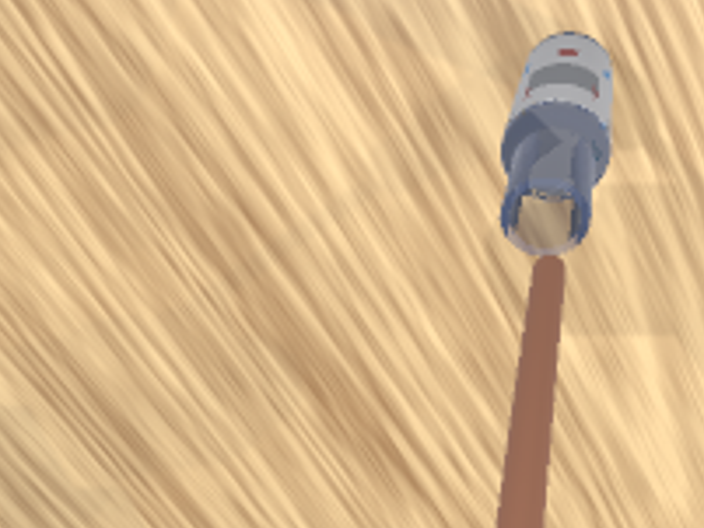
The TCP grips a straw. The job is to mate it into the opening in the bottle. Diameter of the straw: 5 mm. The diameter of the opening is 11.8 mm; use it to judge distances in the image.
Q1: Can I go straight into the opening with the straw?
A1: Yes. It's lined up and straight, so push it straight in.
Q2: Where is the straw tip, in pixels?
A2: (549, 269)
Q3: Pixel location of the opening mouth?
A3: (545, 217)
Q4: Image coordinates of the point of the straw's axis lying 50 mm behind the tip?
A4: (529, 434)
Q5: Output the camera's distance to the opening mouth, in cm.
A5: 20.2 cm
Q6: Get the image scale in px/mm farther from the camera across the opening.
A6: 5.3
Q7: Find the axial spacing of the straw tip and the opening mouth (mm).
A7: 23 mm
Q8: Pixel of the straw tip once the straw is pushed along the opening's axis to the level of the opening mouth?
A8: (555, 219)
